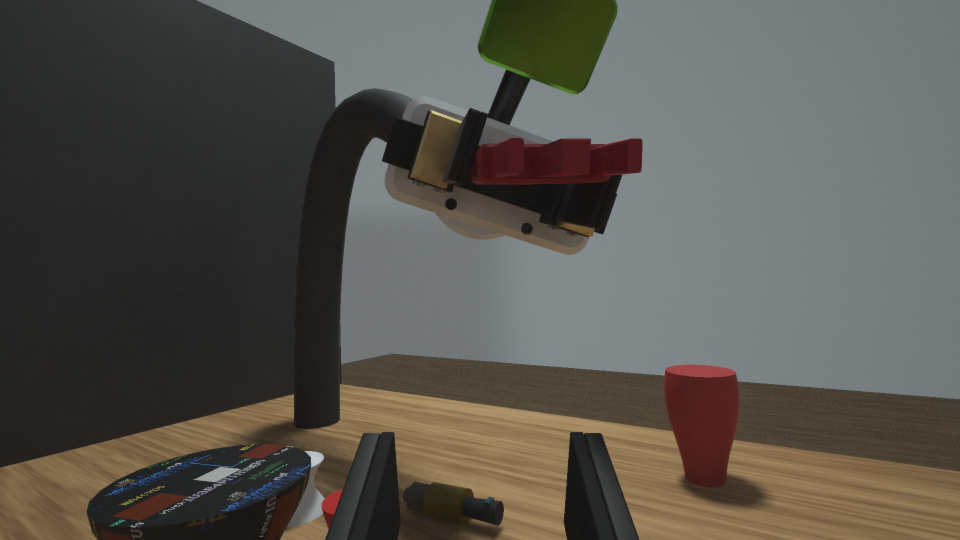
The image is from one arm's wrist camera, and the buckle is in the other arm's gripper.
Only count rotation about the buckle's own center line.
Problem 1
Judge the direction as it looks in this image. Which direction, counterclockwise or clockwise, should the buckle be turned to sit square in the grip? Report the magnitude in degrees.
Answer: Clockwise, 18.7 degrees
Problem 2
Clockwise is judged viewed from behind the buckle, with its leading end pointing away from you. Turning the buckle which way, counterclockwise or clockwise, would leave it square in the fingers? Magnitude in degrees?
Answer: Counterclockwise, 18.7 degrees
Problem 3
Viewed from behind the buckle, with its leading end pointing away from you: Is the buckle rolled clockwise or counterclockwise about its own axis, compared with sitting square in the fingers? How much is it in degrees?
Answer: Clockwise, 18.7 degrees
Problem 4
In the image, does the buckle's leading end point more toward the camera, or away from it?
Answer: Toward
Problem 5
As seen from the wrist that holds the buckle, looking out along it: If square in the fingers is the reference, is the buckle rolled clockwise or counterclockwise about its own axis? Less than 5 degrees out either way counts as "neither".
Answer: Clockwise
